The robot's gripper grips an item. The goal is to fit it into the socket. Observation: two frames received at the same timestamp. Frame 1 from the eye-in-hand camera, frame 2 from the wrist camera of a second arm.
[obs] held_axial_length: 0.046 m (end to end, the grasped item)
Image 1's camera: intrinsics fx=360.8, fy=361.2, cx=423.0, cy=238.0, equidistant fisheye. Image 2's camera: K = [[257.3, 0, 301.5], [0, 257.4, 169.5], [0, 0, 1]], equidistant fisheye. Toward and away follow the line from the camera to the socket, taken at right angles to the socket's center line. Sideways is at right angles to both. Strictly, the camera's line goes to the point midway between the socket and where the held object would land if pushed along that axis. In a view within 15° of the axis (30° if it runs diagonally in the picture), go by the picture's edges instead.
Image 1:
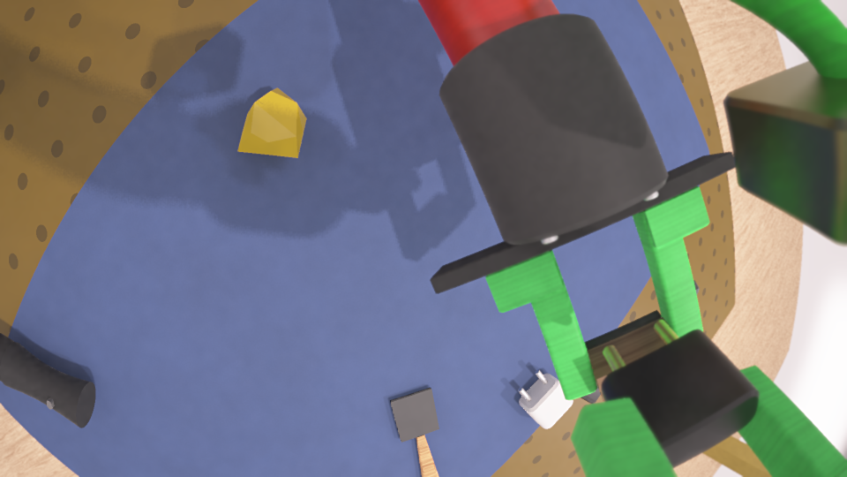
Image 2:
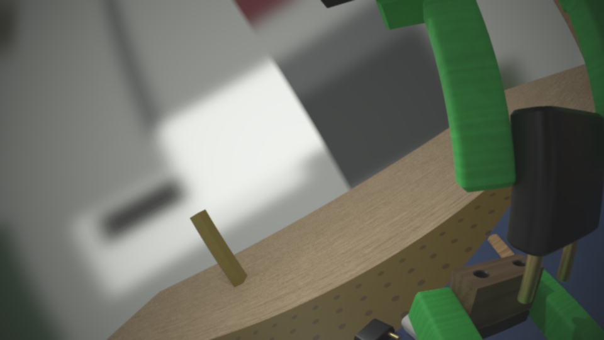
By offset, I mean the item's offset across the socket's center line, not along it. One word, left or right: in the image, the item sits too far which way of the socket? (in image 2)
right

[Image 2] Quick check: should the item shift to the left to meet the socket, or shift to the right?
It should shift to the left.

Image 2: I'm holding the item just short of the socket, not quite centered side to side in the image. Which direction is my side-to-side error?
Rightward.

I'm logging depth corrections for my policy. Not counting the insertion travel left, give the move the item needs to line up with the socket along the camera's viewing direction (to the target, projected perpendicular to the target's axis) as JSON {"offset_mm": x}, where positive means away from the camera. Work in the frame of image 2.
{"offset_mm": 11}

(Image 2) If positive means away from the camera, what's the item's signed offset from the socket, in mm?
-11 mm

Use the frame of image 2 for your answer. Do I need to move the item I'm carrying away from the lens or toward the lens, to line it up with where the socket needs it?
I need to move it away from the lens.

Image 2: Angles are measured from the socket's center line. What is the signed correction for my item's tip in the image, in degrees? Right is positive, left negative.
-2.0°

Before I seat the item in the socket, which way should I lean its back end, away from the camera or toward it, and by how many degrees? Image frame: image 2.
Away from the camera, by 3.0 degrees.

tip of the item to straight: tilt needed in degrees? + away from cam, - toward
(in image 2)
-3.0°

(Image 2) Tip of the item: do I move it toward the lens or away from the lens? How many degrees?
Toward the lens, 3.0°

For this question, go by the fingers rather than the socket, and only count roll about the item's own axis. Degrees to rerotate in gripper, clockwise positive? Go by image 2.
+26.5°

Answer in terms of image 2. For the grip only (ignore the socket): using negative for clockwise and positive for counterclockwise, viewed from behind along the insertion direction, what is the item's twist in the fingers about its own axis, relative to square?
26.5°

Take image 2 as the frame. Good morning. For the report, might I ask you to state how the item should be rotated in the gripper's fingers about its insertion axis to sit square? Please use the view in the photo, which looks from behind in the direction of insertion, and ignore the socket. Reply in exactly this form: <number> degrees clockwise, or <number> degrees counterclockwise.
26.5 degrees clockwise
